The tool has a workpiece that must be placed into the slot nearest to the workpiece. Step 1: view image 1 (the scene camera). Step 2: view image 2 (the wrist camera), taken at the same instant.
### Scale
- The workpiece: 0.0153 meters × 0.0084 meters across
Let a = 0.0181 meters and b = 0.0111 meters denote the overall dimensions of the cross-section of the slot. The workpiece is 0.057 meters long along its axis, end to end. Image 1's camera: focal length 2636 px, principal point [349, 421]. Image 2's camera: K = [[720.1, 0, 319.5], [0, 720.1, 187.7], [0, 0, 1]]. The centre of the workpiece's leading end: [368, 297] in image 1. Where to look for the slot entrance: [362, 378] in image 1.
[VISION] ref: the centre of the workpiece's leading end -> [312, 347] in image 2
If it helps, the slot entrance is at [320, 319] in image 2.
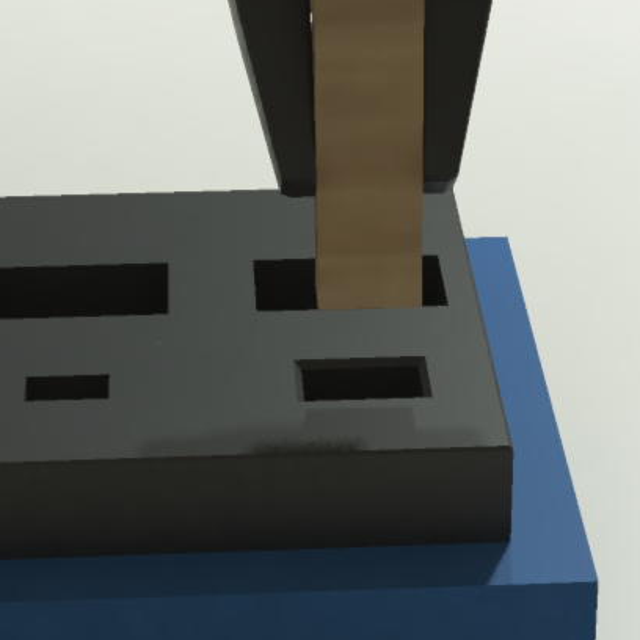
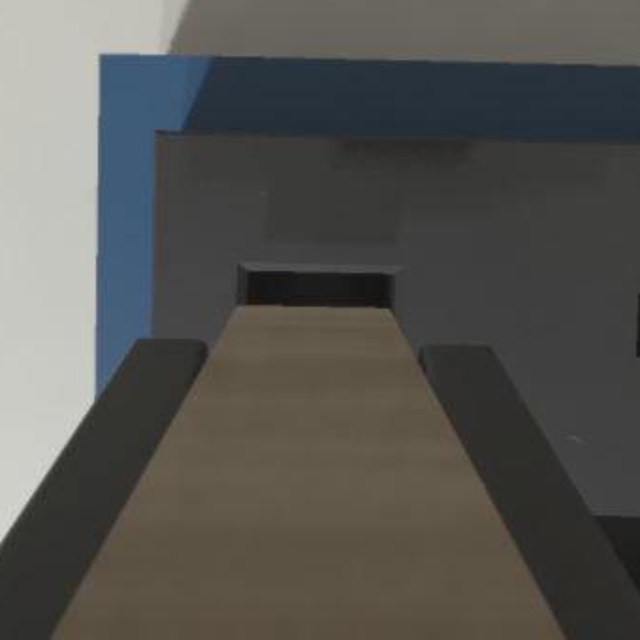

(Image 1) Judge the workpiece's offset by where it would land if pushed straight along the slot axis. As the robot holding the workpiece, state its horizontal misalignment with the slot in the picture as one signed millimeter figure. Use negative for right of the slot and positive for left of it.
-1 mm
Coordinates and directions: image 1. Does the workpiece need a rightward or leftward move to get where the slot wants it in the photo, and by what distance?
Leftward, 1 mm
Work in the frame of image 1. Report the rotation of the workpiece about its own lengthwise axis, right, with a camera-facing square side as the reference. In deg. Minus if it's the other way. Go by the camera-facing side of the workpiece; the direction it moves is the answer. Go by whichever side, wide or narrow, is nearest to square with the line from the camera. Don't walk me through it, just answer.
4
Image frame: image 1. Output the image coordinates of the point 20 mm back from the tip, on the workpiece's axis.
[367, 174]
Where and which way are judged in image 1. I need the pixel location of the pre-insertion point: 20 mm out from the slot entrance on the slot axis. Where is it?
[362, 259]
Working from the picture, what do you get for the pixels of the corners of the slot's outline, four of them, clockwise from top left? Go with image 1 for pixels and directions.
[301, 363], [418, 359], [424, 394], [304, 397]
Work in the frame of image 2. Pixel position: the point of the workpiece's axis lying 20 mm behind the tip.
[311, 414]
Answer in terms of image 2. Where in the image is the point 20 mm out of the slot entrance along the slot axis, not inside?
[321, 364]
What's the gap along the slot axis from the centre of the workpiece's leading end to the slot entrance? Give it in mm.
14 mm
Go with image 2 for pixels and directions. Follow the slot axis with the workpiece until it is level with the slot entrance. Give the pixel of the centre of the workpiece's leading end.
[312, 318]
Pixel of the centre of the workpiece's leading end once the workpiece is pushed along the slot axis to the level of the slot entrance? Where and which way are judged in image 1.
[368, 378]
